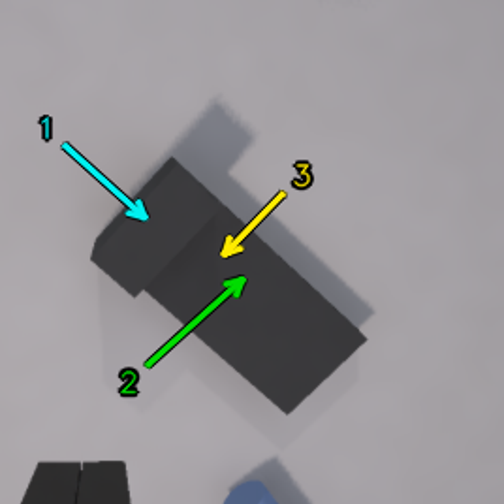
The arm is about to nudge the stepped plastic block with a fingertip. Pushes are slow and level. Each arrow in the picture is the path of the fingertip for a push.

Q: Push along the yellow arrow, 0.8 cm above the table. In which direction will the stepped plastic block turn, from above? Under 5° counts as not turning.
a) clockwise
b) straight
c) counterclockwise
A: b
